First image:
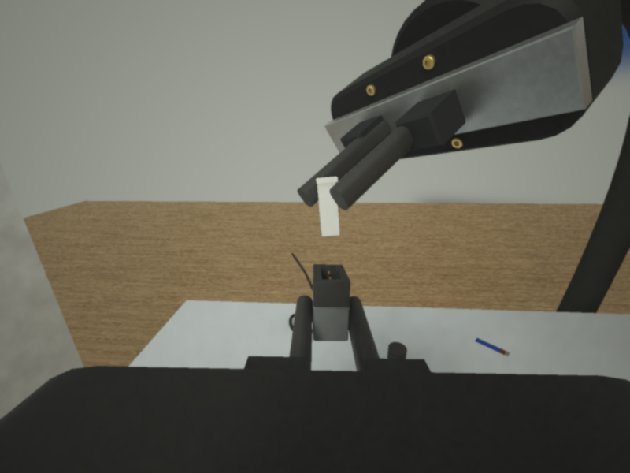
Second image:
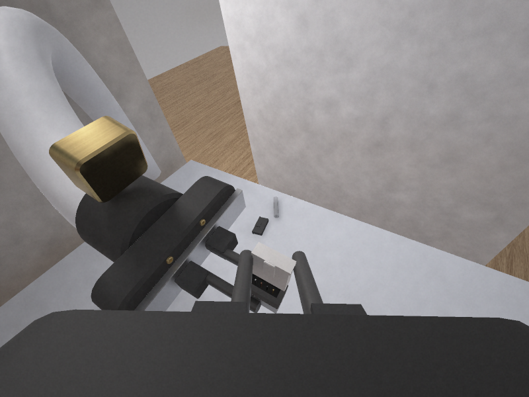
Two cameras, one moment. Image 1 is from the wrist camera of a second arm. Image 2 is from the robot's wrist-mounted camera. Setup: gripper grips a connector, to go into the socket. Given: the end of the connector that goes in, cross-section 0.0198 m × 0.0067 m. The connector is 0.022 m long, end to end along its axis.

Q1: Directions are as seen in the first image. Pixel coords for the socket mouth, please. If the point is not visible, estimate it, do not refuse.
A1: x=329, y=272
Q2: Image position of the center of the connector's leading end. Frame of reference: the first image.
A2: x=329, y=231
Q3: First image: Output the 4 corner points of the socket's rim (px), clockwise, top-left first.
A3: x=320, y=265, x=336, y=266, x=341, y=279, x=322, y=279
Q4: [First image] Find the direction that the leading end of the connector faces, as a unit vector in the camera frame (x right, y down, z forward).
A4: [0.09, 0.98, 0.19]
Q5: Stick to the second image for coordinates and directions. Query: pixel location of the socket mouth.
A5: x=264, y=283
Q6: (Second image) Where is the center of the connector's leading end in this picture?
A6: x=270, y=277
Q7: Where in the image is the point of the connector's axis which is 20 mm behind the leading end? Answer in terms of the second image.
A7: x=273, y=259
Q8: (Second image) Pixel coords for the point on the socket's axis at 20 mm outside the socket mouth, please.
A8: x=265, y=272
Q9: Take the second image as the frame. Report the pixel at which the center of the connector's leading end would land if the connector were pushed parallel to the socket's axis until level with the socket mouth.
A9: x=269, y=286
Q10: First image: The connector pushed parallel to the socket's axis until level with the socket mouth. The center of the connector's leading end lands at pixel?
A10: x=328, y=270
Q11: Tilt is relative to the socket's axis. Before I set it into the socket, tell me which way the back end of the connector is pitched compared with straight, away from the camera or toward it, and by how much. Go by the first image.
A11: Toward the camera by 2.8°
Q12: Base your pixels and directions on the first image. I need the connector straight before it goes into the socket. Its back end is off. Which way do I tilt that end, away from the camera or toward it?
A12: Away from the camera.
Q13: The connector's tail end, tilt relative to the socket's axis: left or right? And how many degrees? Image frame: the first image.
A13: left, 5.9°
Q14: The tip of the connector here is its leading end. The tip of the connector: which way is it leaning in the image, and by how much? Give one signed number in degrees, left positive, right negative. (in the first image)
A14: -5.9°
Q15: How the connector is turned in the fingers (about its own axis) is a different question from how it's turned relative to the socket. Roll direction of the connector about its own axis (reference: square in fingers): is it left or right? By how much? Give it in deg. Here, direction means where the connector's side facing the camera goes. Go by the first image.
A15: left, 29.0°
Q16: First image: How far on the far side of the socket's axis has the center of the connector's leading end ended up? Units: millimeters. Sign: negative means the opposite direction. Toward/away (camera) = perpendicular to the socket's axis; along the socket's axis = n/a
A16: 3.3
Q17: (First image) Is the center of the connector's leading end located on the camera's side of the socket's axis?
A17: no
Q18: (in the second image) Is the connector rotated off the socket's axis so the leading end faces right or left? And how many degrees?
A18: left, 0.1°
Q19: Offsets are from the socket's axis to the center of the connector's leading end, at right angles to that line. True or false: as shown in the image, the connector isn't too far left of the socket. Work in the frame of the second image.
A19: True
